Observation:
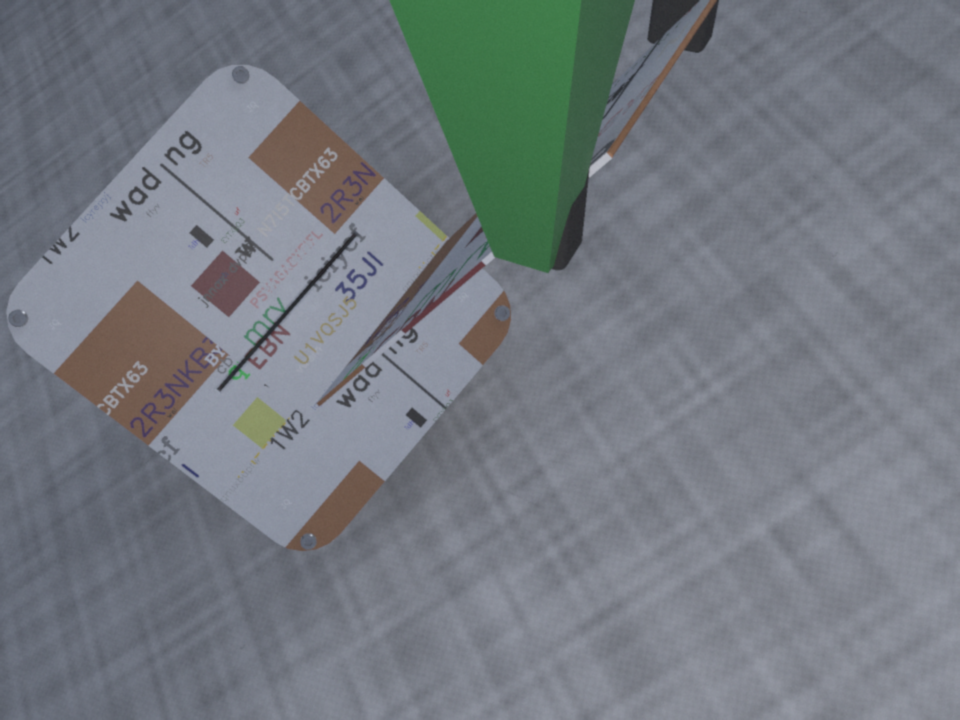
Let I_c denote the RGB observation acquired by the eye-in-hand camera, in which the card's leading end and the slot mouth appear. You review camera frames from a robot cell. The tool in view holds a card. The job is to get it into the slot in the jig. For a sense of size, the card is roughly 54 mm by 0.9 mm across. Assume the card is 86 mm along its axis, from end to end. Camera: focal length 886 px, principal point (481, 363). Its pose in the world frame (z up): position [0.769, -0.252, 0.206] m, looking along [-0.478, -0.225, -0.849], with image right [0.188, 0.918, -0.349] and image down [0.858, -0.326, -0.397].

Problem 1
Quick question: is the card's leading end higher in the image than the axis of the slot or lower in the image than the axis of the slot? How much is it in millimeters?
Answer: 0 mm

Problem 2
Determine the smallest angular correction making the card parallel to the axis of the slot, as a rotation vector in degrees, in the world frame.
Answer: [18, 15, -24]

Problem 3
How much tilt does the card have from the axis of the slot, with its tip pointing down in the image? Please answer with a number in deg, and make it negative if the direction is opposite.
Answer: 26

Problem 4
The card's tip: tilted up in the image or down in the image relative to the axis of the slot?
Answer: Down

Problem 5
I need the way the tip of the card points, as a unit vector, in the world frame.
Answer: [-0.14, -0.78, -0.61]

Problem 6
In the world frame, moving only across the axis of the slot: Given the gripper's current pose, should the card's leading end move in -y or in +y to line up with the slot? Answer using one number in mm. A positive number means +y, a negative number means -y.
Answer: -16

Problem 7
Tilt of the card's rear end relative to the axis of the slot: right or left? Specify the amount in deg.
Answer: 20° right

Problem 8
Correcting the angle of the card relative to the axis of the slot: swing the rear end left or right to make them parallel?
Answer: Left

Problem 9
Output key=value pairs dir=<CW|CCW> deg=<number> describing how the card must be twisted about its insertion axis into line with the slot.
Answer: dir=CCW deg=2

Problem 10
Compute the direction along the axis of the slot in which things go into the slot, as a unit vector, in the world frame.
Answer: [-0.58, -0.41, -0.70]

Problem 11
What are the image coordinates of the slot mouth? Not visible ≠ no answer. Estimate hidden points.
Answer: (287, 311)

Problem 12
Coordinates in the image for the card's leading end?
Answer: (388, 316)

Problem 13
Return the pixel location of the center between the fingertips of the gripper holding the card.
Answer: (618, 128)

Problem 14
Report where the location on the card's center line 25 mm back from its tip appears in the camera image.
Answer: (448, 261)

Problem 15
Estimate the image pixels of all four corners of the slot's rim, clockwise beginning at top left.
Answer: (351, 235), (355, 238), (222, 389), (219, 386)

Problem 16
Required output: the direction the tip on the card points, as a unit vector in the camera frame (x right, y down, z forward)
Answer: [-0.53, 0.37, 0.76]

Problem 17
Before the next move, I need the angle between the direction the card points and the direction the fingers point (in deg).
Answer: 36

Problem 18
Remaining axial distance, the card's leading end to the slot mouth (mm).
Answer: Hard to tell from nearly end-on: probably 36 to 61 mm. A side view would help.

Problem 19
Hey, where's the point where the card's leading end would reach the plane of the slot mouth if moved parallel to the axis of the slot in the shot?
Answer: (360, 309)
